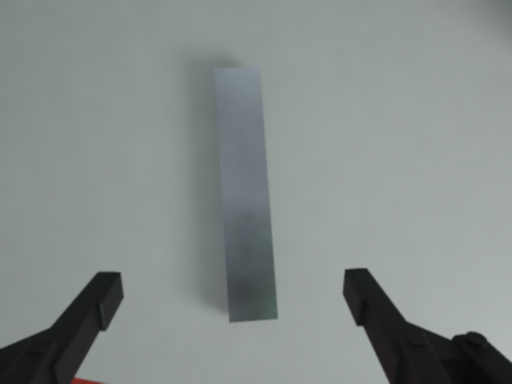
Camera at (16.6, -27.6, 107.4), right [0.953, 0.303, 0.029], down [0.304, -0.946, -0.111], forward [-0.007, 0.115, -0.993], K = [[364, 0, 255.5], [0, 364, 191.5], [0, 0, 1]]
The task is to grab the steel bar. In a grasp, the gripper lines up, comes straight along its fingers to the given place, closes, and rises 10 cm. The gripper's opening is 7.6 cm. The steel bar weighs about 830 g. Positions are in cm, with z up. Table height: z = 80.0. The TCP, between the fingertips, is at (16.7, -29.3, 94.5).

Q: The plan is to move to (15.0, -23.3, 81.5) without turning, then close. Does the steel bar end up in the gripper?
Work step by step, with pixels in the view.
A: Open fingertips: (190, 169) and (296, 168)
Their height above the table: 1.5 cm
Way in: clear.
The fingers overlap it by 0.5 cm from their tips.
Width at the pads: 3.3 cm
Once gripped, the pads press on it head-on.
Weight: about 830 g
Center of mass: (245, 190)
The pads can hold that.
Answer: Yes
